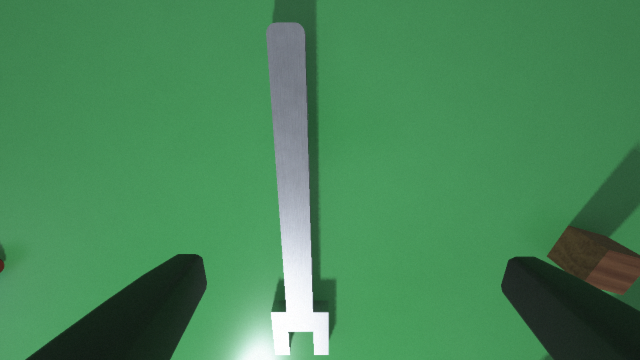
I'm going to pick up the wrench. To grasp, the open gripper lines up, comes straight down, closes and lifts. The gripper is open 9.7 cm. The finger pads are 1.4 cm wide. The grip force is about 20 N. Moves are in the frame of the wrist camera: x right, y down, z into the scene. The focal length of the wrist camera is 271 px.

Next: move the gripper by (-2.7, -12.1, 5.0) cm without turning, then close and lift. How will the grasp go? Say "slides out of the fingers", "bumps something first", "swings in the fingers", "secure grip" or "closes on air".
closes on air

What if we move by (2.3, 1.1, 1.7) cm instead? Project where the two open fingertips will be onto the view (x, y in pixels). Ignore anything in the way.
(282, 284) and (533, 286)

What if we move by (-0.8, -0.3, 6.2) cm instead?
(239, 227) and (413, 228)
